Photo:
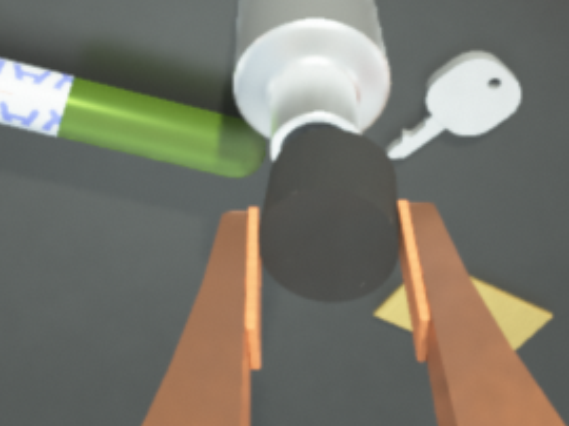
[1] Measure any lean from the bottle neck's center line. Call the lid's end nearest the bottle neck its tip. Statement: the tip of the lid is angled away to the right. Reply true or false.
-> true
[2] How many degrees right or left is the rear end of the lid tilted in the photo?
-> 6° left.
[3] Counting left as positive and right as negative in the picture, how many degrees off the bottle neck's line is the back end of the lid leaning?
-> 6°
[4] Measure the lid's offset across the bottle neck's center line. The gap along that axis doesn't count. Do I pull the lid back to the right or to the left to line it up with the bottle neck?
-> left
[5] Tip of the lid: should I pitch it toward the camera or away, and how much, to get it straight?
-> Toward, 7°
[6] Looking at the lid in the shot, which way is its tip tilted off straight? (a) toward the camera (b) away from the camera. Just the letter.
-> b
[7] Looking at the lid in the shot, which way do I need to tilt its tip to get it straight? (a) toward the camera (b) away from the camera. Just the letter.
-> a
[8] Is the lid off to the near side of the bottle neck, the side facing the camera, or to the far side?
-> near
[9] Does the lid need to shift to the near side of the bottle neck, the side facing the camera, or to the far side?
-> far
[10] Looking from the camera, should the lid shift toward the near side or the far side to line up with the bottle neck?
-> Far side
